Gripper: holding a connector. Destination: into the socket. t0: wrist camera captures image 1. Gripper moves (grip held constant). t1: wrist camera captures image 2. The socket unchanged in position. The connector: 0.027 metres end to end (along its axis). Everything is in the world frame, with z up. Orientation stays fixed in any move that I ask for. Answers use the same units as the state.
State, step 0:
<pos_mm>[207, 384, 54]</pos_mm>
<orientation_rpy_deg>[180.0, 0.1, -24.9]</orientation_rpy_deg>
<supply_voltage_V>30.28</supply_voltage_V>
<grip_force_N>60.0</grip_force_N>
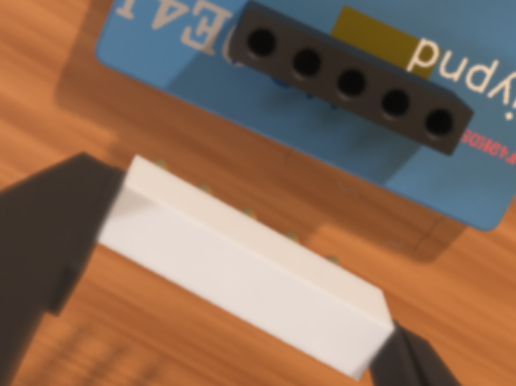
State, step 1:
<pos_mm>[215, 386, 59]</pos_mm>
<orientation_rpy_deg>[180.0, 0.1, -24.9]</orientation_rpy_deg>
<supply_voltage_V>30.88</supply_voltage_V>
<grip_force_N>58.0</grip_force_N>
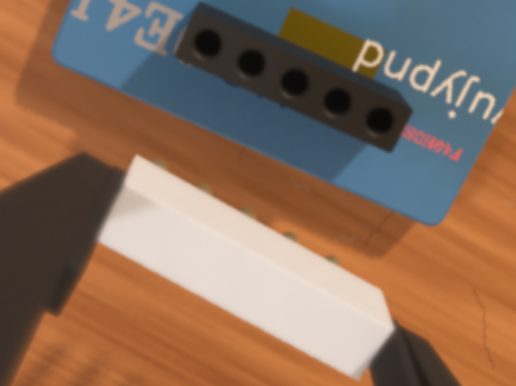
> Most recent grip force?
58.0 N
